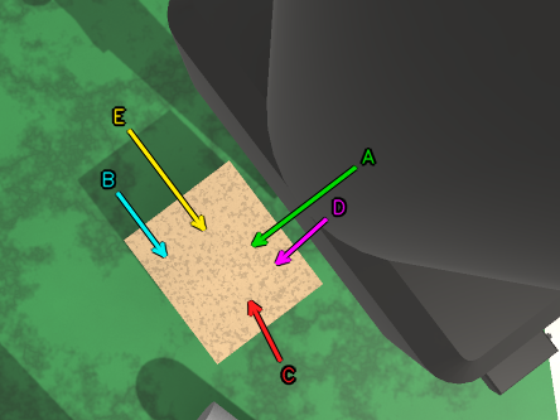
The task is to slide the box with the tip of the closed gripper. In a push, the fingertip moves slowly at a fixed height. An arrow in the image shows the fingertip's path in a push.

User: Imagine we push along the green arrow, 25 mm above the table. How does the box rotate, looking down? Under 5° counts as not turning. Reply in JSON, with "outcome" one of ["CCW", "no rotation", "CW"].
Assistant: {"outcome": "no rotation"}
